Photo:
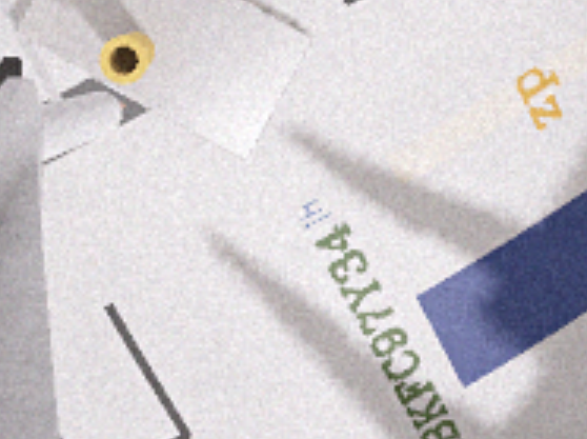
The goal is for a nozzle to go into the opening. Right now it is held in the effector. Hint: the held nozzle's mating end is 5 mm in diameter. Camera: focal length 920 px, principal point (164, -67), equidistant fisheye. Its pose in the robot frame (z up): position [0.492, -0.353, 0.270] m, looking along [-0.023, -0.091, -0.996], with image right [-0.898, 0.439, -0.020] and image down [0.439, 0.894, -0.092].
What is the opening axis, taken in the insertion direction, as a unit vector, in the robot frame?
[0.00, 0.00, -1.00]
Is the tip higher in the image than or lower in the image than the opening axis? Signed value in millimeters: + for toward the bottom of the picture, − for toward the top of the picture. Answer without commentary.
9.7
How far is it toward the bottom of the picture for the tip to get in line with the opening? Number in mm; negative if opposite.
-9.7
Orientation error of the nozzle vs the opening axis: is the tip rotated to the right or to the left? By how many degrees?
9.7° right
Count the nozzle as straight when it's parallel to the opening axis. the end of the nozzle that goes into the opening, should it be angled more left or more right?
left
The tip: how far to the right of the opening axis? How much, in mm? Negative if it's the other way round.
0.0
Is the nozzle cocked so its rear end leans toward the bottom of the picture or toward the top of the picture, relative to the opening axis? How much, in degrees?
0.7° up
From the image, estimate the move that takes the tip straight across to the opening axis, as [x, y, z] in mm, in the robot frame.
[-4.3, -8.7, 0.0]
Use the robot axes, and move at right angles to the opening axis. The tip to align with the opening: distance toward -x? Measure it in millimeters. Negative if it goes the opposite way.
4.3
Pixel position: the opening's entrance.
(123, 60)
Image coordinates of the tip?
(122, 105)
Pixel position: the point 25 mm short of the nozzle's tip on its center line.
(92, 115)
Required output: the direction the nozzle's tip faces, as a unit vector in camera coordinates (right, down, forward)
[0.19, 0.10, 0.98]
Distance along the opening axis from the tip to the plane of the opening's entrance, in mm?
Hard to tell from nearly end-on: probably 0 to 14 mm. A side view would settle it.
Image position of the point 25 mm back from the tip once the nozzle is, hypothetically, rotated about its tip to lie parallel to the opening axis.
(114, 117)
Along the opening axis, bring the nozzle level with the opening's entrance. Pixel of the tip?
(123, 104)
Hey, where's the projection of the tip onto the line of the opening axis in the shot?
(122, 60)
